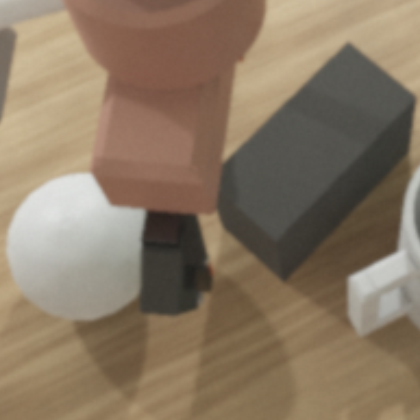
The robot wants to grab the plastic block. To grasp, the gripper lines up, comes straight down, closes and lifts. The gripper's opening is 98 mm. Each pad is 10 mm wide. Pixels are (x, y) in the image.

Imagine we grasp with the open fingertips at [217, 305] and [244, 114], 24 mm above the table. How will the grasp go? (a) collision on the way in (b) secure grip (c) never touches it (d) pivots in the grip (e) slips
e
